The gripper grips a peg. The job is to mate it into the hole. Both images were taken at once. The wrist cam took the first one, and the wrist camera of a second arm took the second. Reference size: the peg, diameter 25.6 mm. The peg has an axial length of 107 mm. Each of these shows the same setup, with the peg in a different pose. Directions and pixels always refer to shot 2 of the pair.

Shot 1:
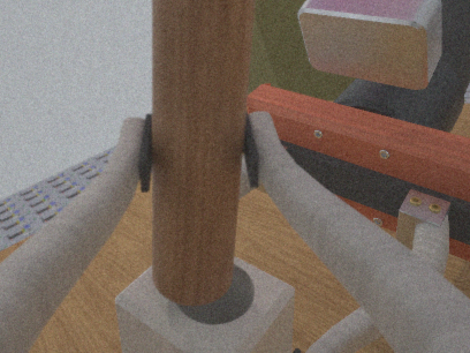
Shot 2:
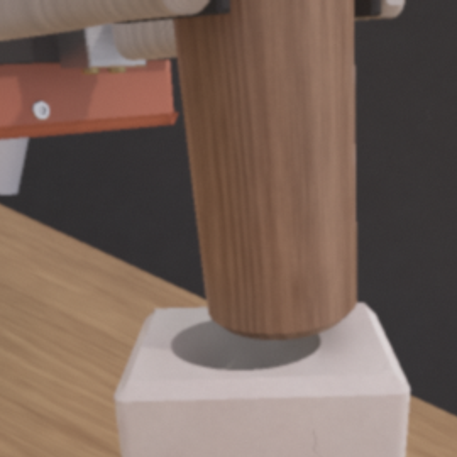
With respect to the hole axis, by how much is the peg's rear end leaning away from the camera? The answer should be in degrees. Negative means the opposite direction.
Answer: -3
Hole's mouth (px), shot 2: (245, 340)

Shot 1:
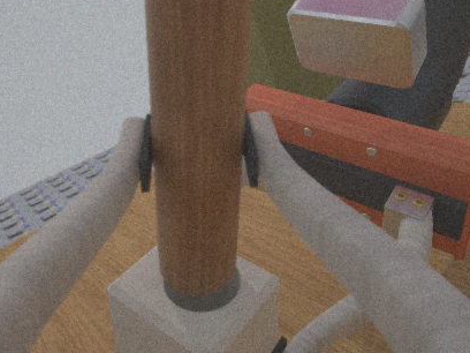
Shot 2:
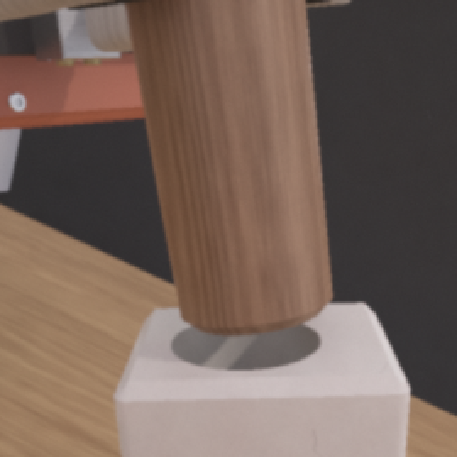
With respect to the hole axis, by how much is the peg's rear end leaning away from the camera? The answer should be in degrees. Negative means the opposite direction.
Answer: 4
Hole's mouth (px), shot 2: (245, 340)

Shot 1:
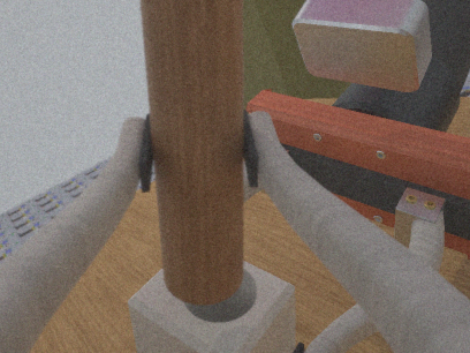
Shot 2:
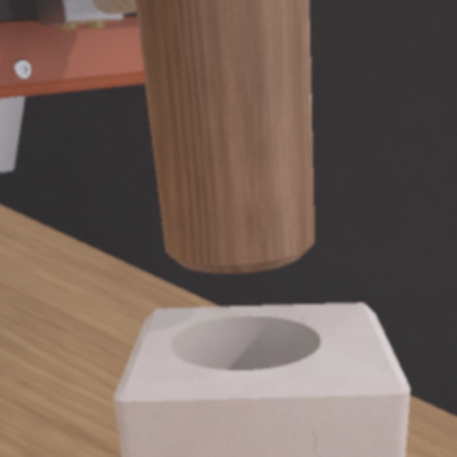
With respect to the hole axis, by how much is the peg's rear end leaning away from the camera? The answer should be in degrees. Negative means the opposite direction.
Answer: -2
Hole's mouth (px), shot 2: (245, 340)

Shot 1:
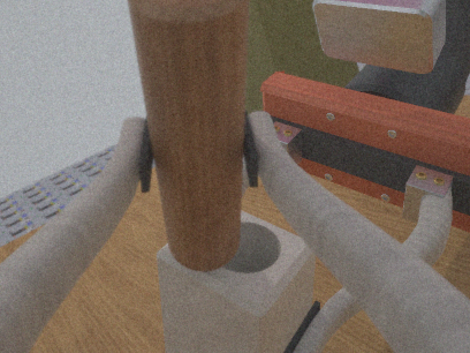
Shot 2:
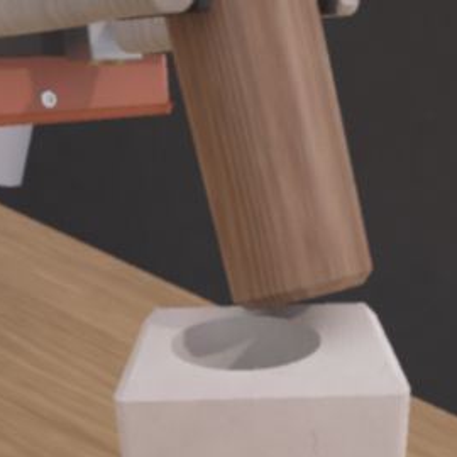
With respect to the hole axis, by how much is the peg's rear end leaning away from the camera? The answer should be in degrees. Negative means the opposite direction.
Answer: 16
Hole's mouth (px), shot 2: (245, 340)
